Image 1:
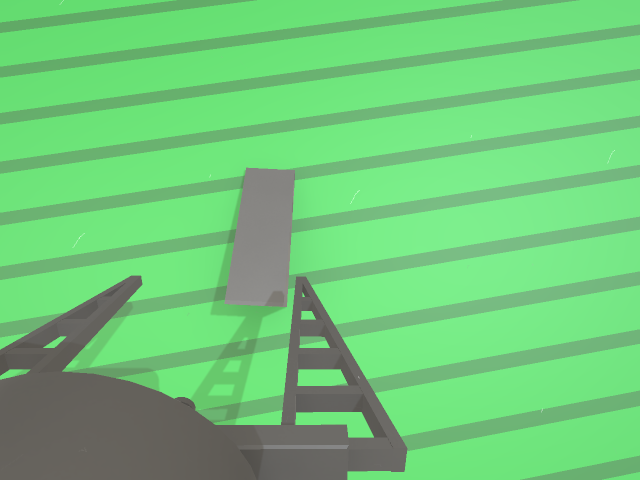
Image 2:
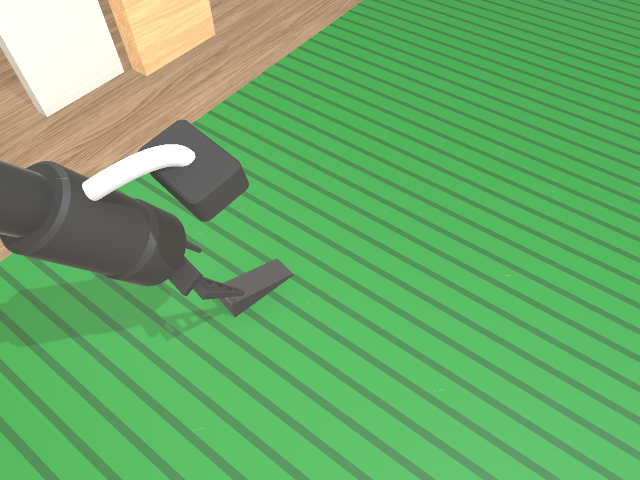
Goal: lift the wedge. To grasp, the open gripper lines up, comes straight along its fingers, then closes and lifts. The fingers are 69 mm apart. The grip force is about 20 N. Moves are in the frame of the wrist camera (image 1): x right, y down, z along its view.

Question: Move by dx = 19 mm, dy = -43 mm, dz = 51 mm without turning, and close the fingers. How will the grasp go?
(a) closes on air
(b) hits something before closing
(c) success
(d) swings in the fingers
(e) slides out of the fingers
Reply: c

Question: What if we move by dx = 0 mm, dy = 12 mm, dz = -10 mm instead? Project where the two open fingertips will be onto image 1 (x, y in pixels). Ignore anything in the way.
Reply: (130, 311) and (294, 312)
